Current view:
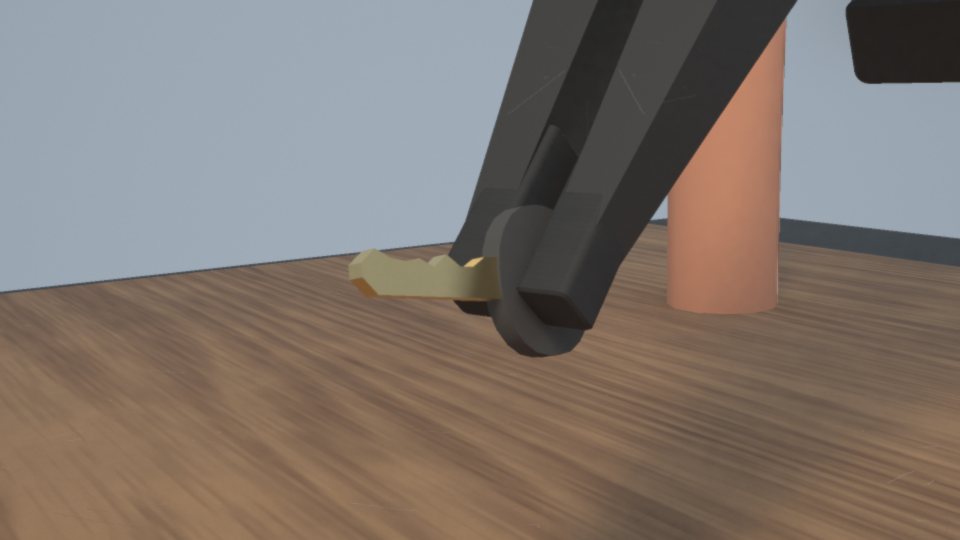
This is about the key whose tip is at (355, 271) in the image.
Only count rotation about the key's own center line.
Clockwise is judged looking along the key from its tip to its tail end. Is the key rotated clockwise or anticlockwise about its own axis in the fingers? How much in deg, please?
Anticlockwise, 14°

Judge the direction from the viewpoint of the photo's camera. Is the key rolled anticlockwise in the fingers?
Yes

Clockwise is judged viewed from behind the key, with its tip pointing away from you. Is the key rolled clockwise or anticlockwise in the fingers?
Clockwise

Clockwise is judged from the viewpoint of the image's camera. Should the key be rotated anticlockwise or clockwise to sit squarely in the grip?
Clockwise
